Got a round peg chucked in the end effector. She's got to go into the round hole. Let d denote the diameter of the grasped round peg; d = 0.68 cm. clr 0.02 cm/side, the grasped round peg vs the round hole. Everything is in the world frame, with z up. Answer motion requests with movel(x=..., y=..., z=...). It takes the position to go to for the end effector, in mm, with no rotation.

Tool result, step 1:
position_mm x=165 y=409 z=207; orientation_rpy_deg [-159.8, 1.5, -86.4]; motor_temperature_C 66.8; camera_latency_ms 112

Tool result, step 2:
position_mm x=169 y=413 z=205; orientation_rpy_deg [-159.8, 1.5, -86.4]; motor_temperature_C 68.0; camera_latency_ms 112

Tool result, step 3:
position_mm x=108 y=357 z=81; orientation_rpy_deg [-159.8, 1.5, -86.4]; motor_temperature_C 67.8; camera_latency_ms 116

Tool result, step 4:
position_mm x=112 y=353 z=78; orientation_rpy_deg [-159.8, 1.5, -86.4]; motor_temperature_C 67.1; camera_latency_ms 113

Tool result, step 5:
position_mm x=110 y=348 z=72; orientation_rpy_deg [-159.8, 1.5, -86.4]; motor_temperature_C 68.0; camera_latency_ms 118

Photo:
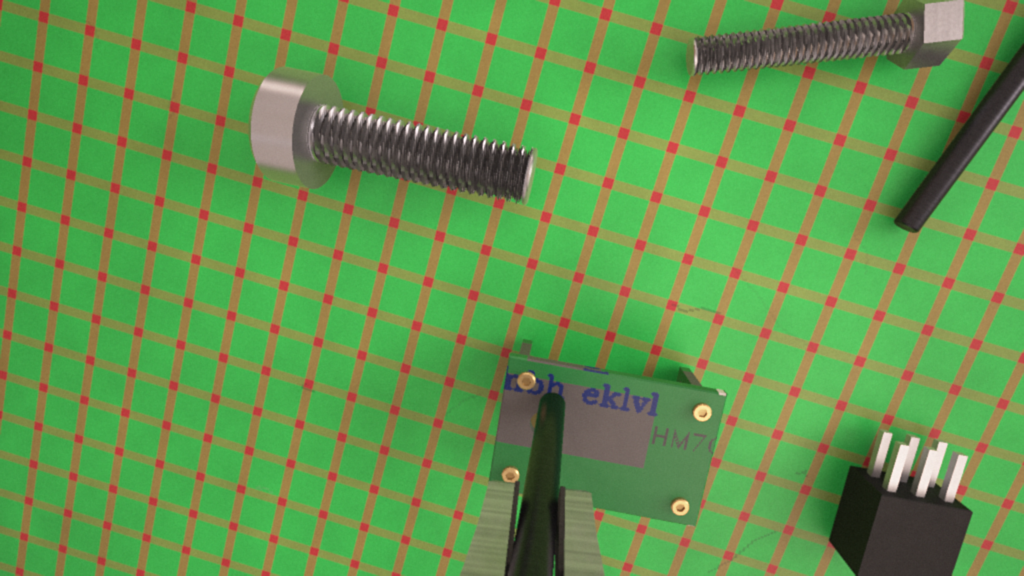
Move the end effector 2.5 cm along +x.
movel(x=135, y=348, z=72)
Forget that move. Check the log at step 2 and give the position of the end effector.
x=169 y=413 z=205
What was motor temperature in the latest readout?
68.0 C
